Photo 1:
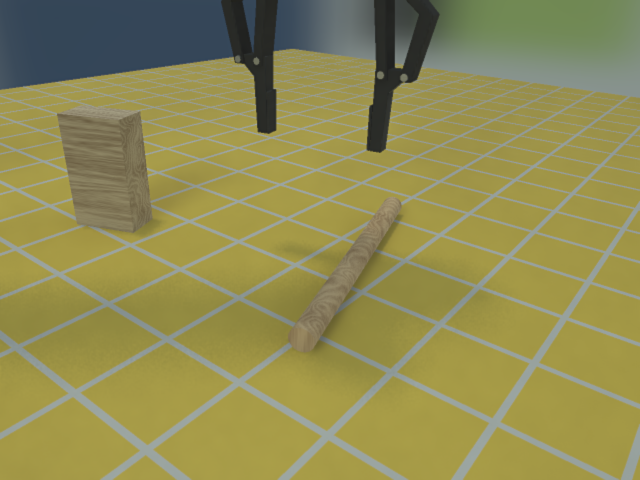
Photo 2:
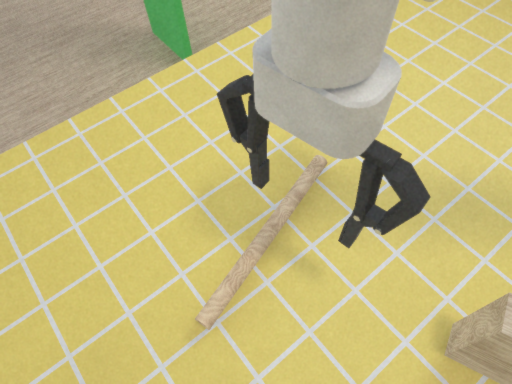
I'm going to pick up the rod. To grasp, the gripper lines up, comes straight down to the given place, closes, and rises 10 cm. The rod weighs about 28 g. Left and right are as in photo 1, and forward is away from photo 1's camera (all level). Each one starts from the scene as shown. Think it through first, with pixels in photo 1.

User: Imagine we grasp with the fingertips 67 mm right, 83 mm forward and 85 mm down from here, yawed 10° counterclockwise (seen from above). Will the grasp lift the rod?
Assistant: Open fingertips: (350, 202) and (432, 213)
Their height above the table: 7 mm
Way in: clear.
The fingers overlap it by 9 mm from their tips.
Width at the pads: 16 mm
Once gripped, the pads press on it head-on.
Weight: about 28 g
Center of mass: (357, 257), 105 mm horizontally from the middle of where it's gripped
The pads can hold that.
Answer: Yes

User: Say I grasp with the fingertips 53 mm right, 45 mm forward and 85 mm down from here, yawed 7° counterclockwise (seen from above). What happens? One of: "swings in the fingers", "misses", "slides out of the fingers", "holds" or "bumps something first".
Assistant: Open fingertips: (337, 218) and (424, 232)
Their height above the table: 7 mm
Way in: clear.
The fingers overlap it by 9 mm from their tips.
Width at the pads: 16 mm
Once gripped, the pads press on it head-on.
Weight: about 28 g
Center of mass: (357, 257), 64 mm horizontally from the middle of where it's gripped
The pads can hold that.
Answer: holds

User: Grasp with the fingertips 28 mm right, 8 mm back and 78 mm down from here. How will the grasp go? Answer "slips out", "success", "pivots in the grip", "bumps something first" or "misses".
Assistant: Open fingertips: (309, 235) and (401, 257)
Their height above the table: 14 mm
Way in: clear.
The fingers overlap it by 2 mm from their tips.
They meet a corner or a slope.
That's too steep for friction to hold.
Answer: slips out
